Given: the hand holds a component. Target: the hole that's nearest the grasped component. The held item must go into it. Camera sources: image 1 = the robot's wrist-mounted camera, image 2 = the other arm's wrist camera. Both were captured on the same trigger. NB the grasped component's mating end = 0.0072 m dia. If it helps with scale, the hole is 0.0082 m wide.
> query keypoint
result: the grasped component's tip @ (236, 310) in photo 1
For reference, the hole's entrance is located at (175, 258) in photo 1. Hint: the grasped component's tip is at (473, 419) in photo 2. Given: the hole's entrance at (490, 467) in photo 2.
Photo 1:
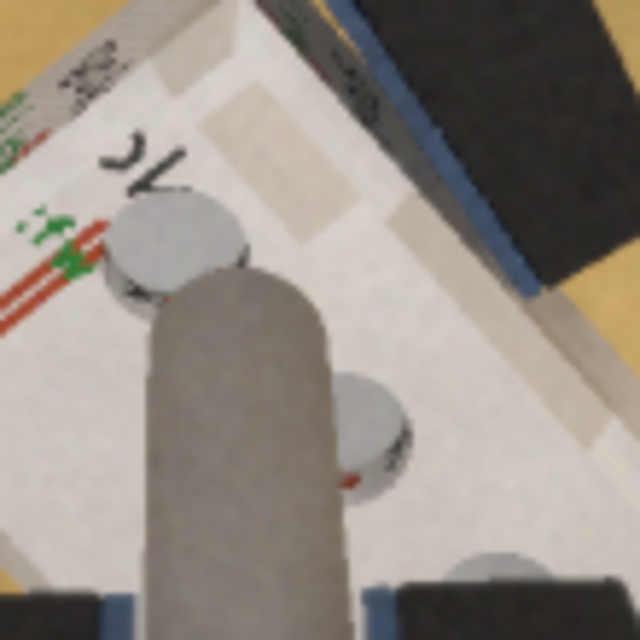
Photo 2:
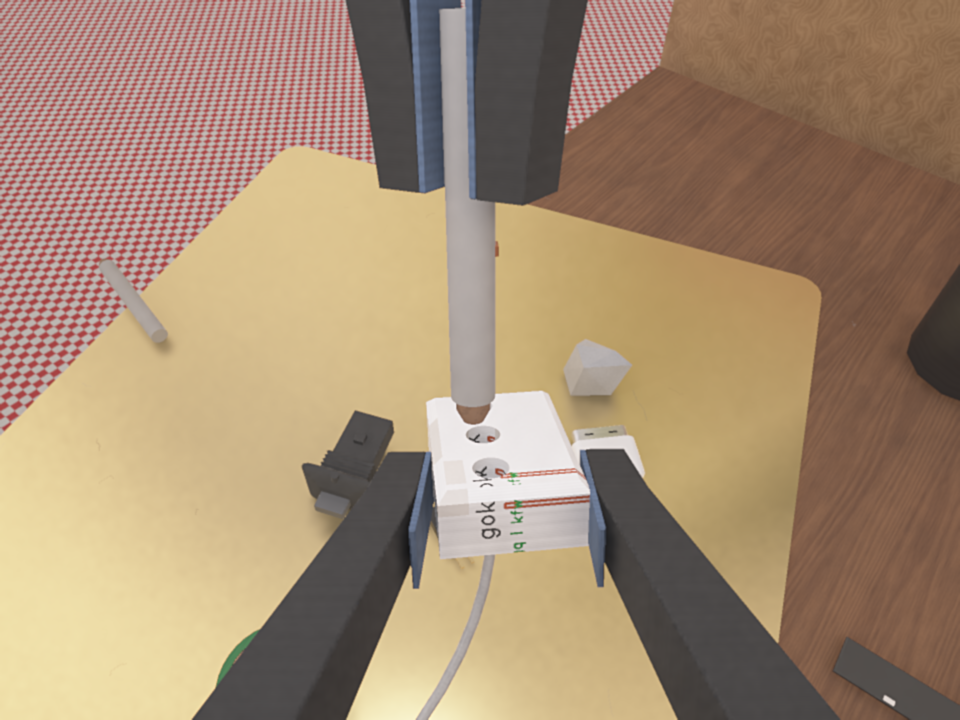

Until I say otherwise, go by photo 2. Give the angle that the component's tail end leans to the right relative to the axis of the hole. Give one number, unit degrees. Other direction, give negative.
0.3
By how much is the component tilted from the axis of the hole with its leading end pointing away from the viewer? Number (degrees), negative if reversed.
-0.7
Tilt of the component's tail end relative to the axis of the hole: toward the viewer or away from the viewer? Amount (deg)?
Away, 0.7°
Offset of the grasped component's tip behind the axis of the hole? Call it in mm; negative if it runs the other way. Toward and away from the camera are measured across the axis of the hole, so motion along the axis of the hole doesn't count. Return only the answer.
0.5
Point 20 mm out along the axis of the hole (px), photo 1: (173, 399)
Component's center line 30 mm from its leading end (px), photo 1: (245, 563)
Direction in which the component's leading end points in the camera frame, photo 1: [0.03, -0.30, 0.95]
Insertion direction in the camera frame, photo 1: [0.03, -0.28, 0.96]
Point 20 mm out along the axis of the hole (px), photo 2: (490, 385)
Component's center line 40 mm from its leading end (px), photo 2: (470, 232)
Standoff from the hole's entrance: 11.7 mm
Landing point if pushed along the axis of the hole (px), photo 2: (474, 466)
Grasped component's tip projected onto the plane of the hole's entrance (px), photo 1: (234, 232)
